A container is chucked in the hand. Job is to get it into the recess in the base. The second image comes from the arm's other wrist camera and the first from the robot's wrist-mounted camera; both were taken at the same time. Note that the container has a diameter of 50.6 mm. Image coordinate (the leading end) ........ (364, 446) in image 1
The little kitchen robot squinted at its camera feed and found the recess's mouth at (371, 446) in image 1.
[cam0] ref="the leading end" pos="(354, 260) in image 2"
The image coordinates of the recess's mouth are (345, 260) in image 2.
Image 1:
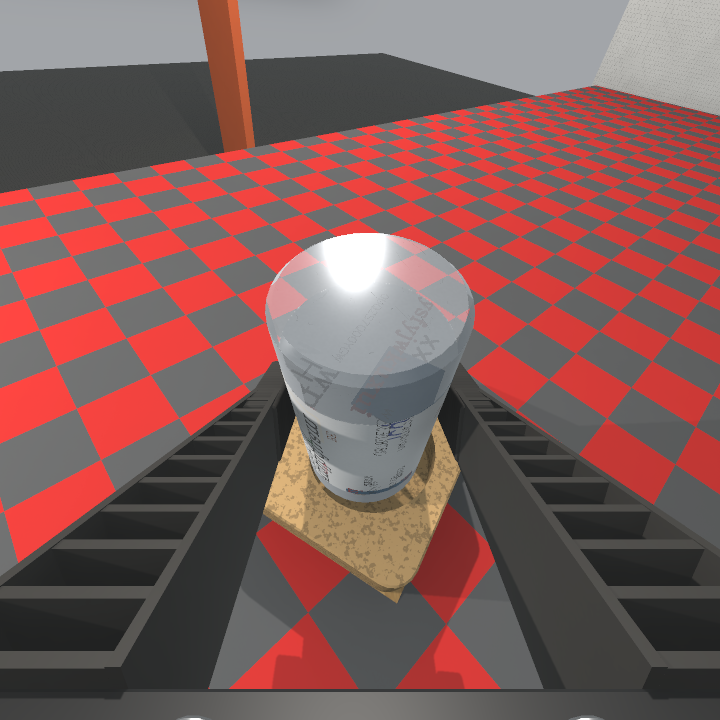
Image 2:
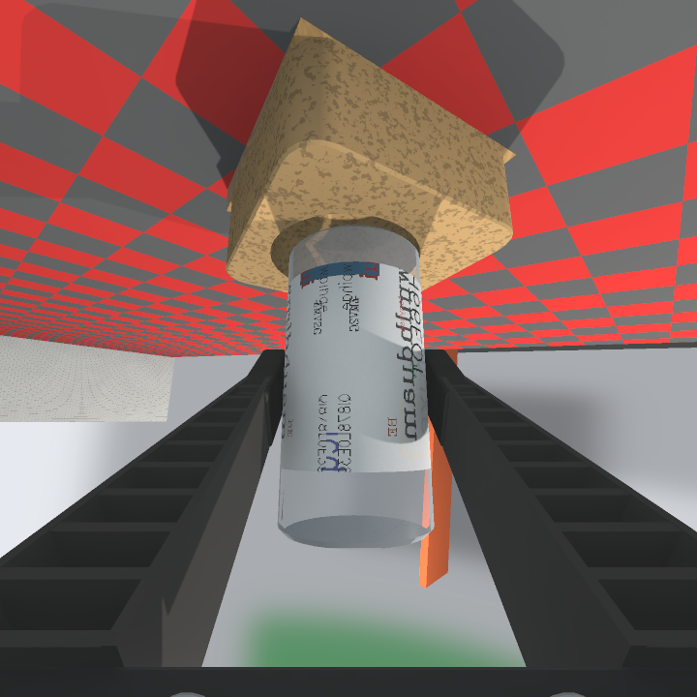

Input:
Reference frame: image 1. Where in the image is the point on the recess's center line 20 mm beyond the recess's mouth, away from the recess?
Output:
(373, 428)

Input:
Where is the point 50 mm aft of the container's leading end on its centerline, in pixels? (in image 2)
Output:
(354, 384)

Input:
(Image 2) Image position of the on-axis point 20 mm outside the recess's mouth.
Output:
(345, 307)

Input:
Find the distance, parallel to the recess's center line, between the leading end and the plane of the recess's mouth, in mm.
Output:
0.2 mm

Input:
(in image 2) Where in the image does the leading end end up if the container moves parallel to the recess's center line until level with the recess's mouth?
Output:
(354, 260)

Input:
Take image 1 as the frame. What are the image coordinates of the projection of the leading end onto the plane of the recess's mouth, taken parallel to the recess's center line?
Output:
(364, 447)

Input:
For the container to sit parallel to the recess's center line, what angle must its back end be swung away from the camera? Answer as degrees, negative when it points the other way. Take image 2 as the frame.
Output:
0
